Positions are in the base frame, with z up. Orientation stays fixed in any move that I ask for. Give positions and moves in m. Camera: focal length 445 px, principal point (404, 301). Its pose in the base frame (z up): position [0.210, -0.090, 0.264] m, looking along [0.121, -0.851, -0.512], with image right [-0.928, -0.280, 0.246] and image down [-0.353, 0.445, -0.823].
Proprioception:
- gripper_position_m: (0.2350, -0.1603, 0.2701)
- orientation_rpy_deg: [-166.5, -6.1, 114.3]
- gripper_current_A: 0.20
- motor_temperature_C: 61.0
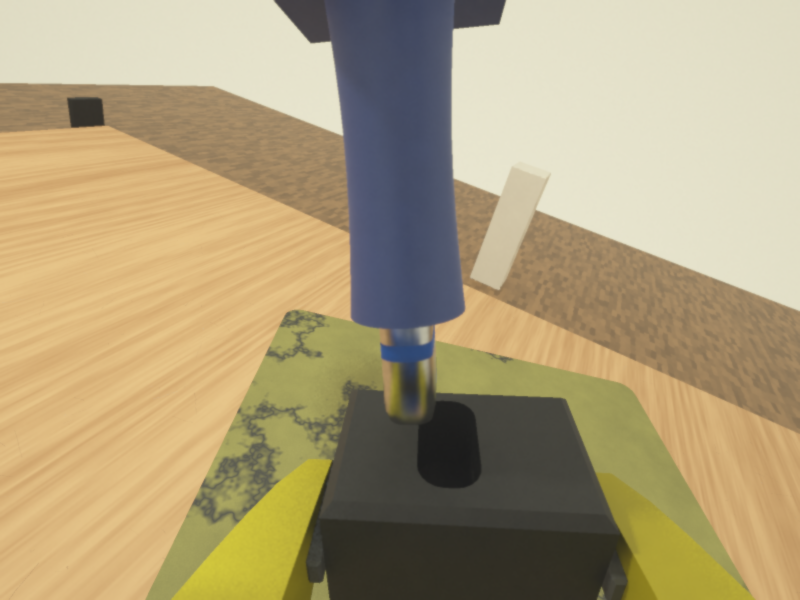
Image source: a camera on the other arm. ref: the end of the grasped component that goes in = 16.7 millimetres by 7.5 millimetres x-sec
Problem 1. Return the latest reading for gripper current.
0.20 A
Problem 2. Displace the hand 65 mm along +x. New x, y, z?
(0.3000, -0.1603, 0.2701)
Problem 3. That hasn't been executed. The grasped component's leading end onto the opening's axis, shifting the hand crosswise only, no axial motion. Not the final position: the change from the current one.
(-0.0058, 0.0003, 0.0015)
